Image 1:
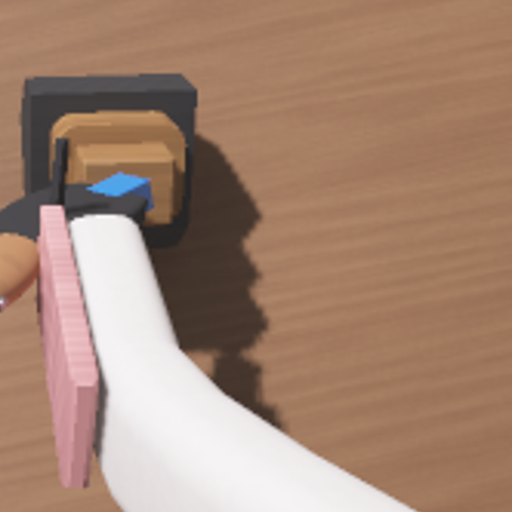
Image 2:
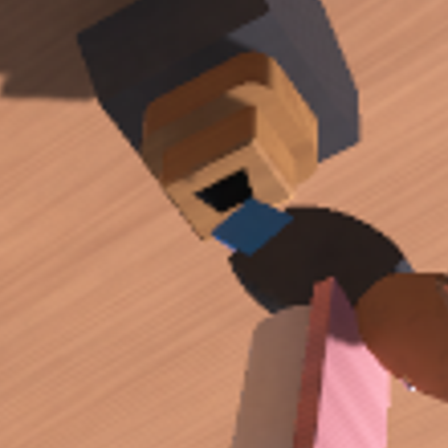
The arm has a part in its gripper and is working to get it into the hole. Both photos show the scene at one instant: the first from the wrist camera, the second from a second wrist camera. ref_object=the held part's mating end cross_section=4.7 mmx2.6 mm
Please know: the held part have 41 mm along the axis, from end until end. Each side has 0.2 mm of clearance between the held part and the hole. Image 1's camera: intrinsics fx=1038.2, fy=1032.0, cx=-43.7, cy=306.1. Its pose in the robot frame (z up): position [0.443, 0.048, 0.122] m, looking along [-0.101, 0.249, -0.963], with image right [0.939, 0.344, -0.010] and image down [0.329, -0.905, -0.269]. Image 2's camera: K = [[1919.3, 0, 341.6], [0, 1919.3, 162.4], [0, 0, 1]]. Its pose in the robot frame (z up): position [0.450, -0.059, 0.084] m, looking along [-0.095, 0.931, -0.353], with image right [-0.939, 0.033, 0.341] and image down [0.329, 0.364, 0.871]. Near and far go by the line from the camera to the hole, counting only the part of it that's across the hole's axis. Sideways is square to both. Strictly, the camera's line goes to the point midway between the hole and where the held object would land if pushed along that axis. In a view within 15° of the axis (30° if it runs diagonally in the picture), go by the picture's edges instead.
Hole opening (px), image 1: (128, 193)
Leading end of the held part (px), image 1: (133, 189)
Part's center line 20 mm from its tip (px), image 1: (25, 244)
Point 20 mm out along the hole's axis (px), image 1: (168, 267)
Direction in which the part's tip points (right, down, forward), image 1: [0.56, -0.31, 0.77]
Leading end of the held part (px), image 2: (236, 226)
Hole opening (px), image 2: (227, 193)
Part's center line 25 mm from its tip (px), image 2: (406, 313)
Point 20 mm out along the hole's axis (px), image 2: (220, 341)
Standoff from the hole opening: 3.2 mm
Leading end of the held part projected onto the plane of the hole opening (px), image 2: (237, 204)
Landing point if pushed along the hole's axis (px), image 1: (128, 179)

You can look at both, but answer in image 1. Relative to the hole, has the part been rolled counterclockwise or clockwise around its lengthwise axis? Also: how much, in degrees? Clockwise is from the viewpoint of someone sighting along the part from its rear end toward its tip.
Clockwise, 4°

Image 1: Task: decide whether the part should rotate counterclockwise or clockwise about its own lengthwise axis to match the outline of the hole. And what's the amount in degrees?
Counterclockwise, 4°

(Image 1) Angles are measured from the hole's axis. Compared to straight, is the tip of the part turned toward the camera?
No

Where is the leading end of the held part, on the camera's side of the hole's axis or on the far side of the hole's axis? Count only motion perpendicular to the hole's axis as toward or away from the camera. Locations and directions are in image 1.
Camera's side

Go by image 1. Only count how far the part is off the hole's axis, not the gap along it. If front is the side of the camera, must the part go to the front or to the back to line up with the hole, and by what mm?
To the back, 1.3 mm.

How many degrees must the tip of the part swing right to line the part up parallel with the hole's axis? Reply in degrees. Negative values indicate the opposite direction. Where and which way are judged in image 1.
-29

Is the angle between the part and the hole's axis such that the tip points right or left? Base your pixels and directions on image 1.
Right

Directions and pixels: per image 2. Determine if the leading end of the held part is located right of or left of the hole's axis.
Right

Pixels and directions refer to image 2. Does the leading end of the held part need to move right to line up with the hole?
No
